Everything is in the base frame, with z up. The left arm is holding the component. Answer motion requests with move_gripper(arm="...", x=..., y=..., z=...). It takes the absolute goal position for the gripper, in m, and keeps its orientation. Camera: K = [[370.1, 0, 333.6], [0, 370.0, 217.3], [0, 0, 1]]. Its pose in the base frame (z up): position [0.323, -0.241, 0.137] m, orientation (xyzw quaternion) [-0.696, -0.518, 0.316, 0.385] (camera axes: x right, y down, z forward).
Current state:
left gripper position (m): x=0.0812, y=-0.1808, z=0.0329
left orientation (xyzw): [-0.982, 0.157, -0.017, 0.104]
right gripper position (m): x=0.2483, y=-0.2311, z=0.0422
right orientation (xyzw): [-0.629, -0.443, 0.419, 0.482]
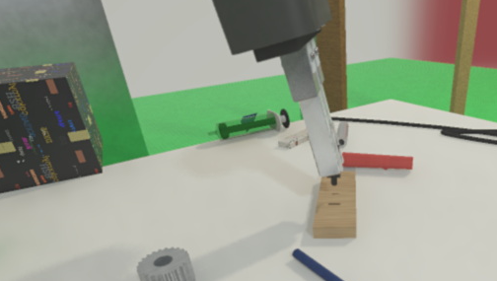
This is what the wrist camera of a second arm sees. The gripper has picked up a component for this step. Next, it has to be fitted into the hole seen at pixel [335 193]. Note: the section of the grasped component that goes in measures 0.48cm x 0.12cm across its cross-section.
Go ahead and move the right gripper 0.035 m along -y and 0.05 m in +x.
move_gripper(arm="right", x=0.2983, y=-0.2661, z=0.0422)
